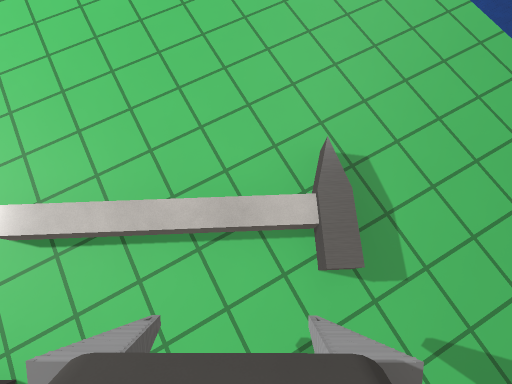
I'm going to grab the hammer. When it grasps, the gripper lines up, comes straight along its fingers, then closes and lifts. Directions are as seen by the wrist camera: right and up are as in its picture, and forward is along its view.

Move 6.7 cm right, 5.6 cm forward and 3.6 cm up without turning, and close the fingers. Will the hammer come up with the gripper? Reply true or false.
true
